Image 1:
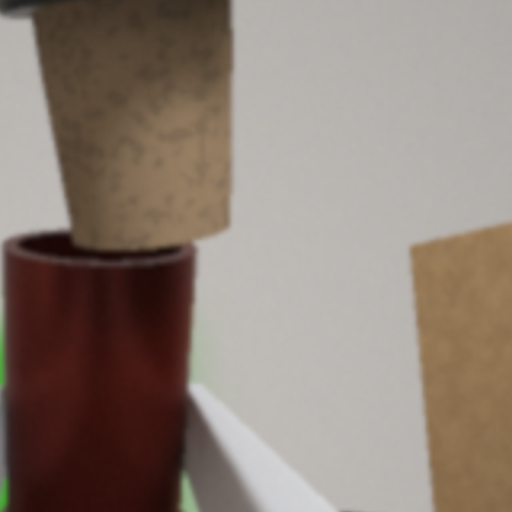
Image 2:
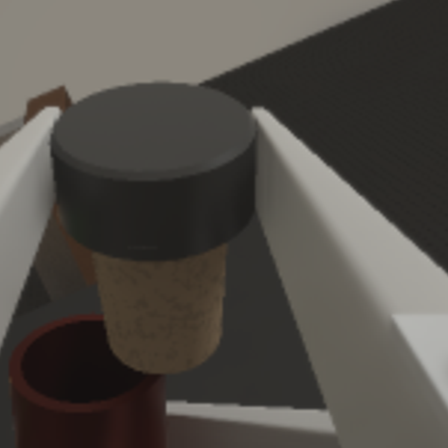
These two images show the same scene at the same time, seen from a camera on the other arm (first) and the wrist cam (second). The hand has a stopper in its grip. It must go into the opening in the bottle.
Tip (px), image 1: (151, 231)
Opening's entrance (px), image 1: (99, 244)
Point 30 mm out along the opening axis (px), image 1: (104, 32)
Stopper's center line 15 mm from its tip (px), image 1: (140, 116)
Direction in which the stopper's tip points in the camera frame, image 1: [0.11, 0.93, 0.35]
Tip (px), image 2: (164, 332)
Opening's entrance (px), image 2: (87, 358)
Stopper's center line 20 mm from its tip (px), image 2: (159, 246)
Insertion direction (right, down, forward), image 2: [0.02, 0.95, 0.31]
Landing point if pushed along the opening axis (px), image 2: (164, 351)
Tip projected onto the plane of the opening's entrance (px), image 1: (149, 263)
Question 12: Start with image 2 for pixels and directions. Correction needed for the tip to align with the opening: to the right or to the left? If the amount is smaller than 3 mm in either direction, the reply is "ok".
Left
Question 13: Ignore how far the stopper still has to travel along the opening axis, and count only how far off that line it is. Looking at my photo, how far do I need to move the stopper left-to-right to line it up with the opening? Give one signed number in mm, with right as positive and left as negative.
-15 mm
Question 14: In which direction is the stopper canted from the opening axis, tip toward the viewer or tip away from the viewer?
Away
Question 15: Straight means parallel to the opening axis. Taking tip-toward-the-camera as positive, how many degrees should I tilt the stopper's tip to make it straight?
7 degrees
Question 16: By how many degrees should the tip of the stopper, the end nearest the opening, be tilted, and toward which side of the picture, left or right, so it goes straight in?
2° to the left
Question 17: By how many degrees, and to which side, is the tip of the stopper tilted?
2° to the right
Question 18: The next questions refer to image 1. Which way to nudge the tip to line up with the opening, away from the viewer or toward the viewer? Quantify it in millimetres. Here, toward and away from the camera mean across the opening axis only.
Away, 13 mm
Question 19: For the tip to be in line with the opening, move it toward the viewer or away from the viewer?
Away
